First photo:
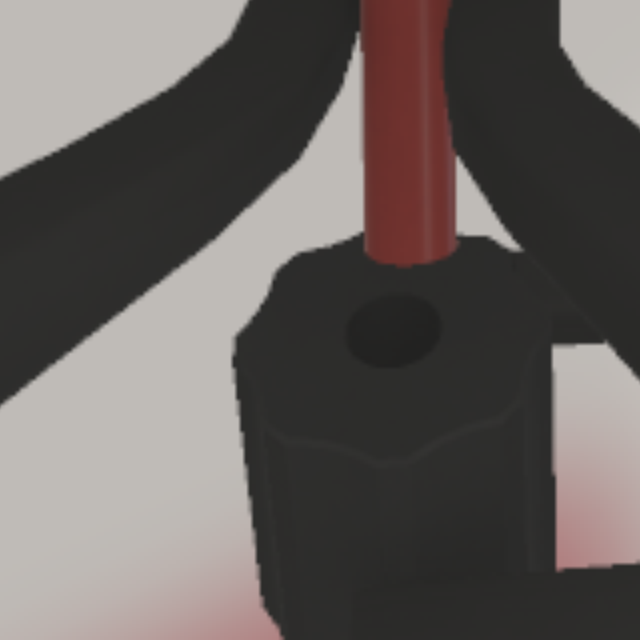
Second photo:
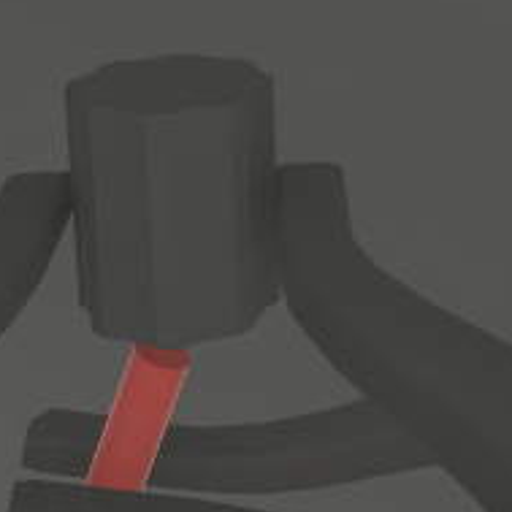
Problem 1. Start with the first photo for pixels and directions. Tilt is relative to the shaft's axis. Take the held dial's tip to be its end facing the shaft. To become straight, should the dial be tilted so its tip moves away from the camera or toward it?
It should be tilted so its tip moves away from the camera.
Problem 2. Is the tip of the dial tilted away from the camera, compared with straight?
No
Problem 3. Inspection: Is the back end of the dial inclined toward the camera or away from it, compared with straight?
The back end is inclined 21.2° away from the camera.
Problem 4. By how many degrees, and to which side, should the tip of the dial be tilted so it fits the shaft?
2.1° to the right
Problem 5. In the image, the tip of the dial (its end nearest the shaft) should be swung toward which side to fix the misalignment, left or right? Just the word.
right
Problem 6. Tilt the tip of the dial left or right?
Right
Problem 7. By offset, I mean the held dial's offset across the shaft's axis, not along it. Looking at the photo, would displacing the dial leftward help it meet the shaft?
No
